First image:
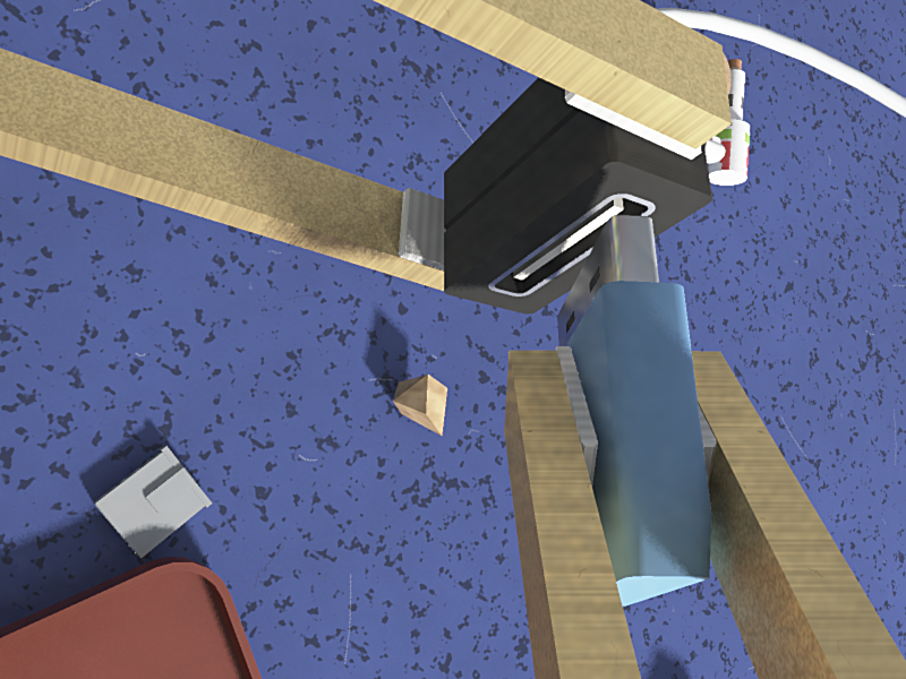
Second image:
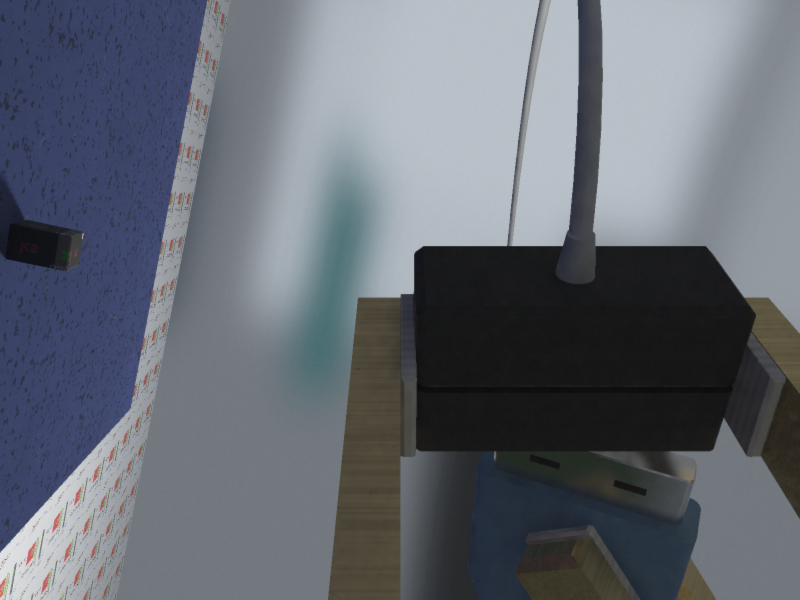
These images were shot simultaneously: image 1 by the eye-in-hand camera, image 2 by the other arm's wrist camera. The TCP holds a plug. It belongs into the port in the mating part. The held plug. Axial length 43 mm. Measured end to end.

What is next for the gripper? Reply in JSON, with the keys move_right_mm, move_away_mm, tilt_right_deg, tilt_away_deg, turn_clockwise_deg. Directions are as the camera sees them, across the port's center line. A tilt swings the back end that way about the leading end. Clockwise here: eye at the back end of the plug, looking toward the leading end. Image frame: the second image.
{"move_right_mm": -6.7, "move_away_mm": -2.3, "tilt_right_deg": 0, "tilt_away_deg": 0, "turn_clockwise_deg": 24}

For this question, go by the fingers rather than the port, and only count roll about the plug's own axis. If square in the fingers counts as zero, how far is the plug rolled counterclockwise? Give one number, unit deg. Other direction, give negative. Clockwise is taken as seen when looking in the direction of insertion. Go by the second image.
-4

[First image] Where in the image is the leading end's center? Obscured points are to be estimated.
(599, 272)

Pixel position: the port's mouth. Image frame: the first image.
(564, 250)

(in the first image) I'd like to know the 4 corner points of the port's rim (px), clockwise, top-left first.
(491, 286), (618, 195), (652, 207), (521, 294)

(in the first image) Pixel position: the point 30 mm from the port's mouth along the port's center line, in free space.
(577, 448)

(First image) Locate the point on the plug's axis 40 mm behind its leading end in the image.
(623, 570)

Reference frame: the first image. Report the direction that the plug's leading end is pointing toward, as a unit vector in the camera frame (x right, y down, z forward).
[0.00, -0.92, 0.39]

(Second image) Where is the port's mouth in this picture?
(554, 409)

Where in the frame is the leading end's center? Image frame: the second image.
(594, 441)

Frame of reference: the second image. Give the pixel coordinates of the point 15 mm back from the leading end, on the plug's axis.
(581, 507)

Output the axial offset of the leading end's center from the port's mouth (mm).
7 mm

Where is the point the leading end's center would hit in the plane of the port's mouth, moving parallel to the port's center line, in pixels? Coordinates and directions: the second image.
(600, 408)

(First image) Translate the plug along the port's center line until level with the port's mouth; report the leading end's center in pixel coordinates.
(595, 229)

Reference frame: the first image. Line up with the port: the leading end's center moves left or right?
Left

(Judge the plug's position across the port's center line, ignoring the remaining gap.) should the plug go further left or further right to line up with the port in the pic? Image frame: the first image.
further left

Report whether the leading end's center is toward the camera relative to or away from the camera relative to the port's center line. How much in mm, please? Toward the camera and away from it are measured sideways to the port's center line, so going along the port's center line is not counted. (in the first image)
Toward, 5 mm
